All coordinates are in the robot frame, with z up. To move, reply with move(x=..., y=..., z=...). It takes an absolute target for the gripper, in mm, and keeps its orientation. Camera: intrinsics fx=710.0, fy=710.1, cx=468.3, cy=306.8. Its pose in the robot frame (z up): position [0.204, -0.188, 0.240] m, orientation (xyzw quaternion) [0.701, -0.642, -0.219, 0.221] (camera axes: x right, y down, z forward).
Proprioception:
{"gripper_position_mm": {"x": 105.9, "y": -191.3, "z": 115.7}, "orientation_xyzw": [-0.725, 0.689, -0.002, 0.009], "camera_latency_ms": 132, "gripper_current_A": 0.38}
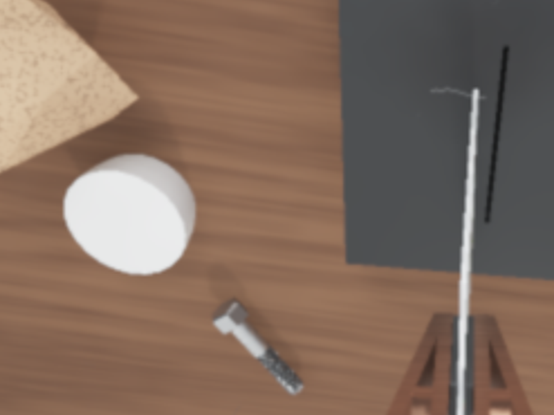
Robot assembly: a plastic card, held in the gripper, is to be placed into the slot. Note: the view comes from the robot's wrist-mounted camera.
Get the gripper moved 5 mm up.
move(x=105.9, y=-191.3, z=120.7)
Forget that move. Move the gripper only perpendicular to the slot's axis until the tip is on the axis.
move(x=115.6, y=-197.2, z=115.7)
